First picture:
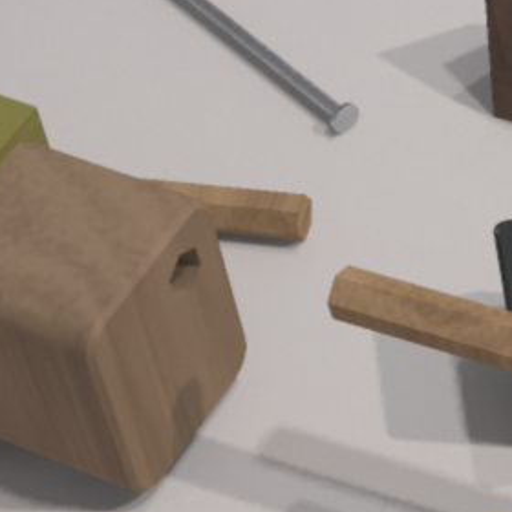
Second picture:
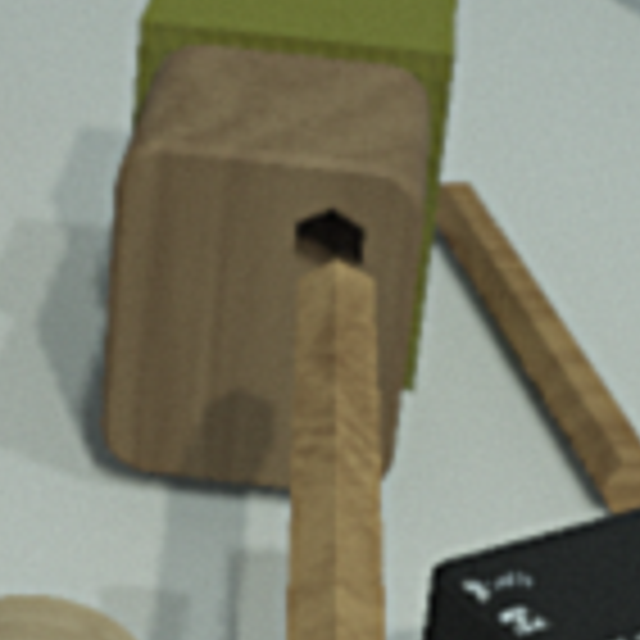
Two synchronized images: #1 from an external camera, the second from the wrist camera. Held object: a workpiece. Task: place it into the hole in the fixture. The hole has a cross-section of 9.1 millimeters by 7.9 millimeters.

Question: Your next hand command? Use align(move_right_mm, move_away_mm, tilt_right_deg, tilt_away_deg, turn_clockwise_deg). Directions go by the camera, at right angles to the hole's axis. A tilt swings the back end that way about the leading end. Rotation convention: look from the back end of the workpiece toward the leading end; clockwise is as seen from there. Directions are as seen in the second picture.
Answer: align(-1.6, 7.1, -3, 0, 6)
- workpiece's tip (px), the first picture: [340, 291]
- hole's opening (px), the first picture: [185, 273]
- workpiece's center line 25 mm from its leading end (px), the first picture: [485, 334]
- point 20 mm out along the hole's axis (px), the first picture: [291, 311]
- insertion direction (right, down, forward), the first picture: [-0.89, -0.30, 0.34]
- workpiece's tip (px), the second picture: [335, 299]
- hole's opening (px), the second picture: [328, 244]
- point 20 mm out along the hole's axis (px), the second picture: [317, 320]
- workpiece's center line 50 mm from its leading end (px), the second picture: [335, 564]
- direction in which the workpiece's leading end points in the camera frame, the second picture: [0.00, -0.44, 0.90]
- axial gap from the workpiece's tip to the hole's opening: 29.3 mm
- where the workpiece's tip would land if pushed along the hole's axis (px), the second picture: [350, 188]
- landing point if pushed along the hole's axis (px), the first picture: [182, 236]
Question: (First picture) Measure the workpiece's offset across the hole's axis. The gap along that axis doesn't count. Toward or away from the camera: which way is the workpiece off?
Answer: Toward the camera
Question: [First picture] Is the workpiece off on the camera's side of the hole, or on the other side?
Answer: the camera's side
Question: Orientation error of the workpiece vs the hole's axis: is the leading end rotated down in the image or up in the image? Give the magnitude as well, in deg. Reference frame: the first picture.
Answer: down, 3°
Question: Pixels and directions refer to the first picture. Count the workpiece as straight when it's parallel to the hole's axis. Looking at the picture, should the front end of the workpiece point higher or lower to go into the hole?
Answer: higher
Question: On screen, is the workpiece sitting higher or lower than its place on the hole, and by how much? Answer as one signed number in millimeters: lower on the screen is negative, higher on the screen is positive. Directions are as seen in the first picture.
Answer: +5.4 mm
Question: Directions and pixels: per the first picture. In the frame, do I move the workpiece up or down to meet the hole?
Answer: down
